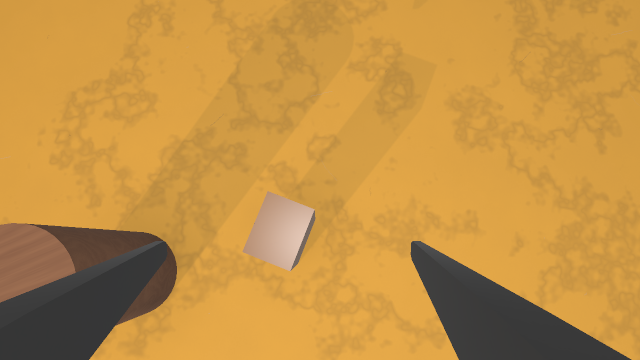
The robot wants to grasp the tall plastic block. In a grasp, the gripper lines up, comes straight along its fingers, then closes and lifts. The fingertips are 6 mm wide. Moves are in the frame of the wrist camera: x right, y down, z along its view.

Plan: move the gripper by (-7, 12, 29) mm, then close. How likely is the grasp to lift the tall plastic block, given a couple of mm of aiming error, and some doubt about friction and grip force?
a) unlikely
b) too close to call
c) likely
a

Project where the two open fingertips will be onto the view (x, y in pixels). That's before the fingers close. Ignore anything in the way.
(178, 263) and (378, 263)
